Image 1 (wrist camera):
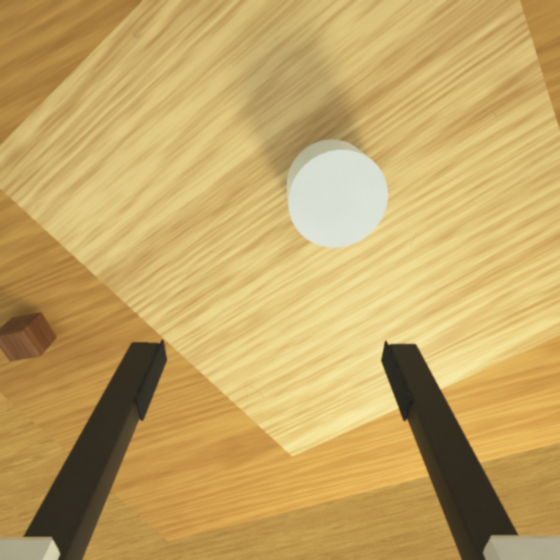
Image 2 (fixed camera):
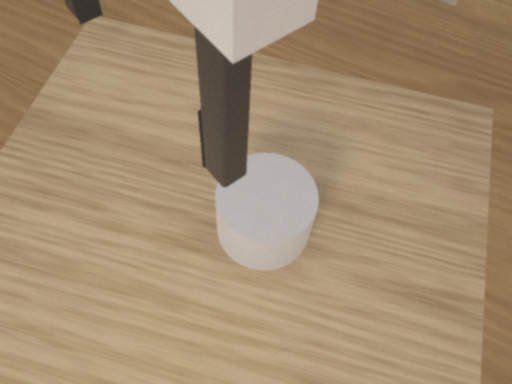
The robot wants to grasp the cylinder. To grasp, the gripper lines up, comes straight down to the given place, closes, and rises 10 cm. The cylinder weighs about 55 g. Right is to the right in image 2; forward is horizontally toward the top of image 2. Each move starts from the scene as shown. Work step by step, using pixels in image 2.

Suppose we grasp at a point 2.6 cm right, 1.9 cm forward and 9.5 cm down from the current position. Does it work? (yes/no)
Open fingertips: (185, 134) and (273, 234)
Their height above the table: 0.9 cm
Way in: a finger hits the cylinder at (286, 207).
Answer: no

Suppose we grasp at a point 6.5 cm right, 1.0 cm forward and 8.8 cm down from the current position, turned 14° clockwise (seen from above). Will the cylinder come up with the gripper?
Open fingertips: (269, 135) and (338, 257)
Their height above the table: 1.6 cm
Way in: clear.
The fingers overlap it by 1.7 cm from their tips.
They only catch its edge, so the first finger pushes it aside.
Answer: No
